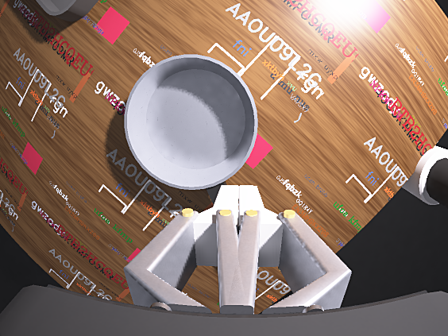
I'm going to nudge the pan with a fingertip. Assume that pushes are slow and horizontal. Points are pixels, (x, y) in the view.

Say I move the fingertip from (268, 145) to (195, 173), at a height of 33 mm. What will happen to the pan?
It slides, and turns clockwise by about 35° (seen from above).
